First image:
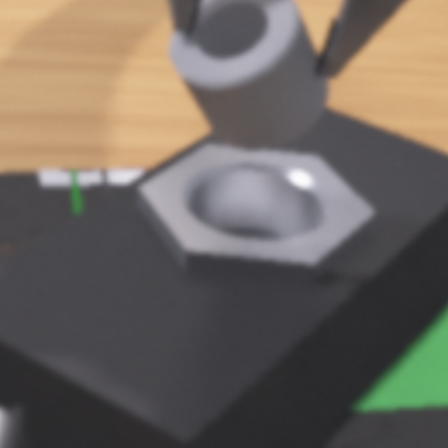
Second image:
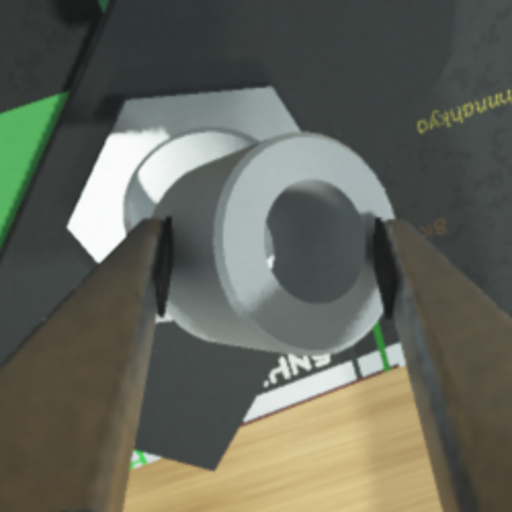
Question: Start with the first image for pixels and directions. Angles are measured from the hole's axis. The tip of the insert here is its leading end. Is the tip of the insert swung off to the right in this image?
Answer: Yes.
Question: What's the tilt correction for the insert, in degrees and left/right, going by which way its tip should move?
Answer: 21° left
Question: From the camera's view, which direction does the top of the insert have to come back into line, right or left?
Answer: Right
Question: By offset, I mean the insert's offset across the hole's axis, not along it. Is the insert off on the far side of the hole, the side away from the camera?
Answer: No
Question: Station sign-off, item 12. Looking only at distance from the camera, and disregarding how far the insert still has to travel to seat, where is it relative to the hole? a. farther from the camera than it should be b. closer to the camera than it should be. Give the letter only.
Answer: b
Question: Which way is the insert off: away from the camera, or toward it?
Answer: toward
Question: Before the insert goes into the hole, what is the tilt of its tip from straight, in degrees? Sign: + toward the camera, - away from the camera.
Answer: -26°
